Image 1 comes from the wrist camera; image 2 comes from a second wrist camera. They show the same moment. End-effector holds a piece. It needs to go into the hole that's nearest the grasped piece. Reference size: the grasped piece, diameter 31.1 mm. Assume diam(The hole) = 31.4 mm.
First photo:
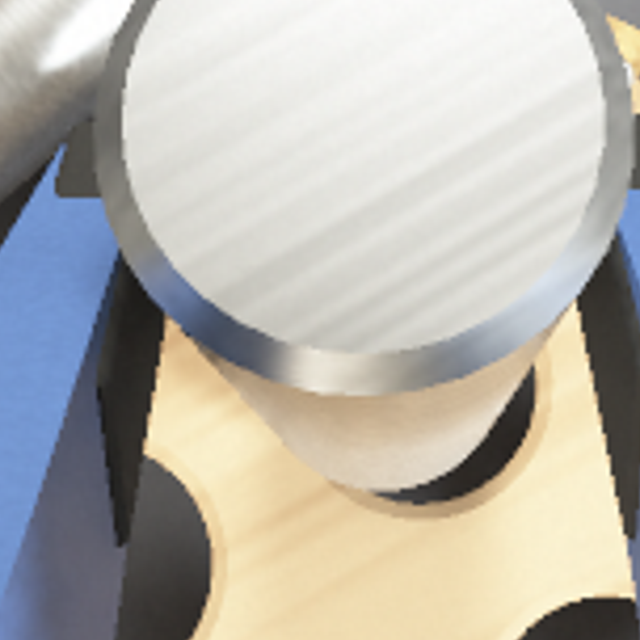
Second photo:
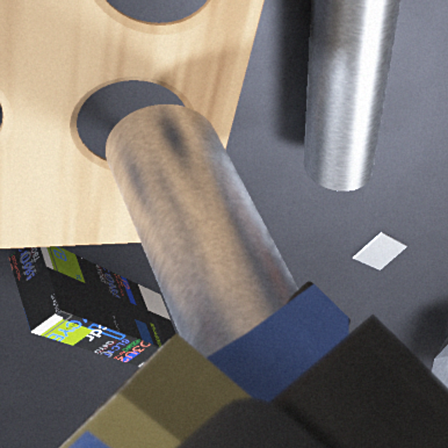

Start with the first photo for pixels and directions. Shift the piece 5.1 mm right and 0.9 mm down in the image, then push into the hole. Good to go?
Yes. It's already straight, so go ahead.
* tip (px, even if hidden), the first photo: (381, 362)
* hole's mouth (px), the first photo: (419, 381)
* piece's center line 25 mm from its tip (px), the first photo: (379, 333)
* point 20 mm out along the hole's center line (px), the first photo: (424, 361)
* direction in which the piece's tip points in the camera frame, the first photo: [0.02, 0.32, 0.95]
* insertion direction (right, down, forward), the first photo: [0.01, 0.32, 0.95]
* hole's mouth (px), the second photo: (136, 127)
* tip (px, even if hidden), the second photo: (162, 145)
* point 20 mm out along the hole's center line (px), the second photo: (156, 173)
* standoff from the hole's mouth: 12.1 mm
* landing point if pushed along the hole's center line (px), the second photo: (149, 117)
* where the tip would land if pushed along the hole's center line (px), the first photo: (381, 374)
